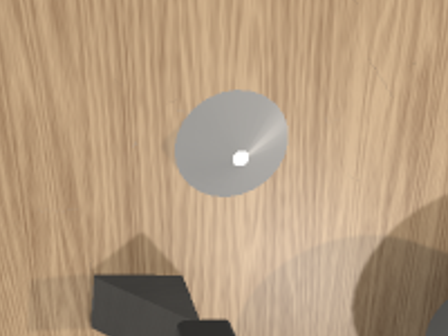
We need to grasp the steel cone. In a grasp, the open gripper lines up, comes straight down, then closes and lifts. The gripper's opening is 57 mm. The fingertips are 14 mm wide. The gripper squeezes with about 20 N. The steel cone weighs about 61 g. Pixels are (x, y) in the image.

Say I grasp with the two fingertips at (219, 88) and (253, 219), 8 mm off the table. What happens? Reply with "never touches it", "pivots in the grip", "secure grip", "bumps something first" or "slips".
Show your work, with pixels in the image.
Way in: clear.
The fingers overlap it by 5 mm from their tips.
They meet a corner or a slope.
That's too steep for friction to hold.
Answer: slips
